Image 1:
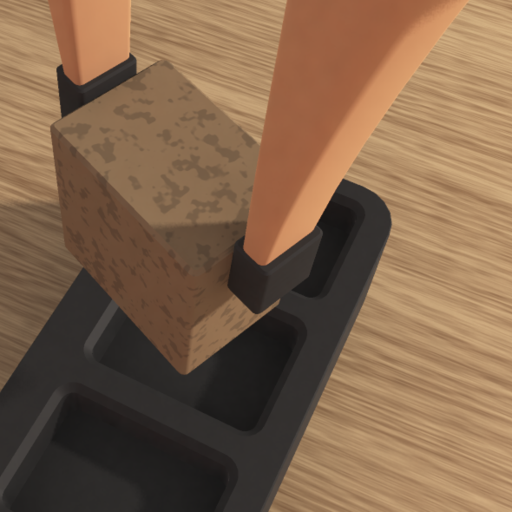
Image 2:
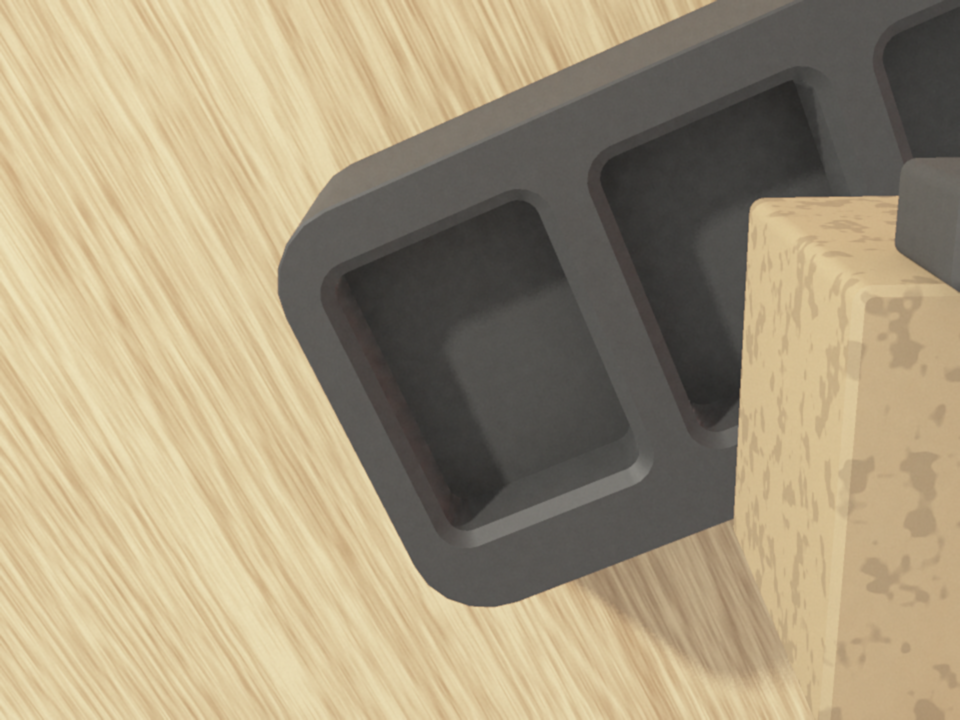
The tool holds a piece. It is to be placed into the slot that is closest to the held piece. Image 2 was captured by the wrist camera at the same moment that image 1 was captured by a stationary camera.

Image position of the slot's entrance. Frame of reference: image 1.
(196, 340)
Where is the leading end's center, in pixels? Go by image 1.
(170, 273)
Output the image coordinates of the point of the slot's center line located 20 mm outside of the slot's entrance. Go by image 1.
(198, 302)
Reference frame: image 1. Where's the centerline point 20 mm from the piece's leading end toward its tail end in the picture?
(173, 224)
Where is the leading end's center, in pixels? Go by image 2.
(861, 372)
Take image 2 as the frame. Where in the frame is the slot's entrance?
(757, 268)
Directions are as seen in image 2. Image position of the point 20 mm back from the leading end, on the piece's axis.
(917, 433)
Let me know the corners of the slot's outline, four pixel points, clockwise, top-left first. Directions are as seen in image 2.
(594, 167), (813, 73), (910, 362), (706, 443)
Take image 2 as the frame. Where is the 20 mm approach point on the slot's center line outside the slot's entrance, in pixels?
(791, 307)
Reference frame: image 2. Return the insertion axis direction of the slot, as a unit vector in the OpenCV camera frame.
[0.00, -0.33, 0.94]
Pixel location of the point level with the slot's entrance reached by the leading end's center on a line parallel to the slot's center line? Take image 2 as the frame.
(790, 295)
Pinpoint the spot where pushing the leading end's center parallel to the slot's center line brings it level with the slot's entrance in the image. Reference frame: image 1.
(170, 340)
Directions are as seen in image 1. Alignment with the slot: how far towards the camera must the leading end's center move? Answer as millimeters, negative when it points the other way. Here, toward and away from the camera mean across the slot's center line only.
-0.3
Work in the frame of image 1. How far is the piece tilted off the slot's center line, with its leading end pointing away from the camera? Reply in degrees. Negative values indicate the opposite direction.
0
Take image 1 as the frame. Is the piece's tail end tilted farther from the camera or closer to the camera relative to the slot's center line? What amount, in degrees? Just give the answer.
0 deg
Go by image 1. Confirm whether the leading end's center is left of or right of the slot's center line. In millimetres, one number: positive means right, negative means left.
-6.6
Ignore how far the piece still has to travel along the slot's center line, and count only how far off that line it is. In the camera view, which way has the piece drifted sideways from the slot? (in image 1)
To the left
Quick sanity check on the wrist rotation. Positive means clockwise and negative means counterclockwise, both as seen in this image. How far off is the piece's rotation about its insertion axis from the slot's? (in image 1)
23°
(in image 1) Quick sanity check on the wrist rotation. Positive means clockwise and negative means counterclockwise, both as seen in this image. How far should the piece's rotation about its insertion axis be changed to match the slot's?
-23°
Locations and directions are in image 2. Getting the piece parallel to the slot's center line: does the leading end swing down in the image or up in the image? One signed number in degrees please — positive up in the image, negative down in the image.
2
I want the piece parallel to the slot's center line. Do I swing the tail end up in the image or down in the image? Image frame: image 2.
down
